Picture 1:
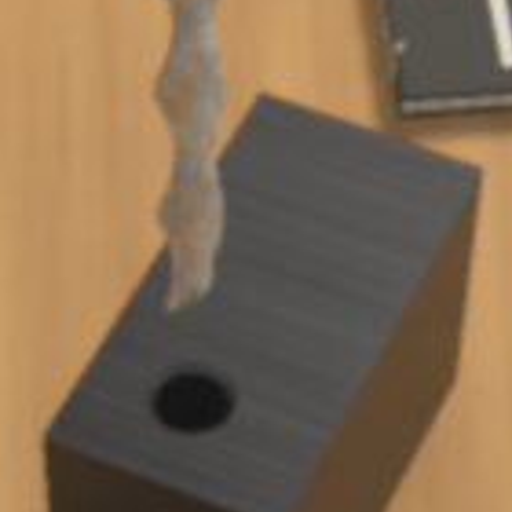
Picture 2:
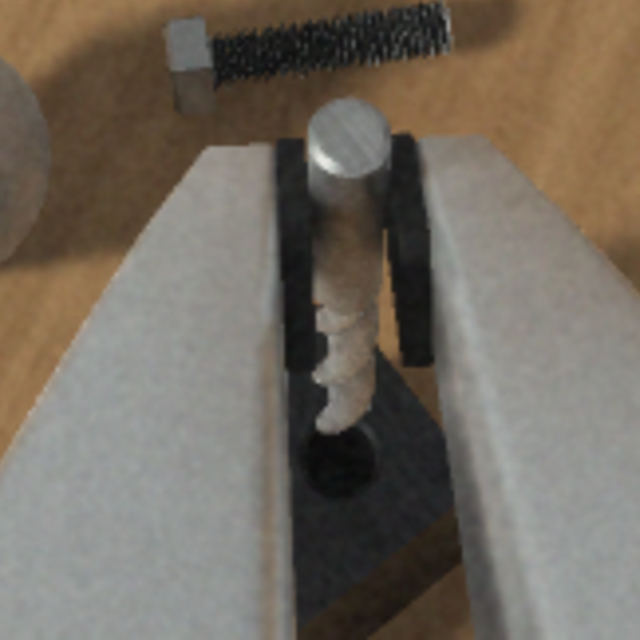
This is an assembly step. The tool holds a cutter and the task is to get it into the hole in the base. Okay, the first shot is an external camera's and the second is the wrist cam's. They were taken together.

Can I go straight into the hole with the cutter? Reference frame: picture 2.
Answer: Yes. It's lined up and straight, so guide it straight in.
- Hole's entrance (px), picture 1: [191, 397]
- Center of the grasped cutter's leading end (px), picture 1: [189, 290]
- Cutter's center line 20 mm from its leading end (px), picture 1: [188, 141]
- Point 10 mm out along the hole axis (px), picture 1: [191, 333]
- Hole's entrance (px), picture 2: [340, 456]
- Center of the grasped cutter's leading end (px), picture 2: [343, 412]
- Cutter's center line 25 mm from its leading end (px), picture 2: [344, 333]
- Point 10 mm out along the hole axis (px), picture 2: [340, 429]
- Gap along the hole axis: 16 mm
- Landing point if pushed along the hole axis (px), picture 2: [341, 456]
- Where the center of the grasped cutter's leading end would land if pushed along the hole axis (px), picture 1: [189, 398]
